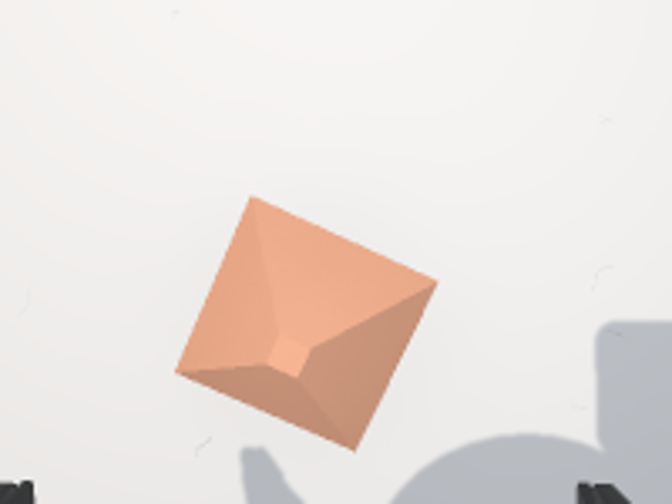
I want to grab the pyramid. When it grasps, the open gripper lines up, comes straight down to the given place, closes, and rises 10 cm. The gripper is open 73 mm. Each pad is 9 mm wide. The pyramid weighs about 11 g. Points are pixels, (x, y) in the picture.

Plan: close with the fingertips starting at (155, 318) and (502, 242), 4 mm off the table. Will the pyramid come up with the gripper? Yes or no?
No
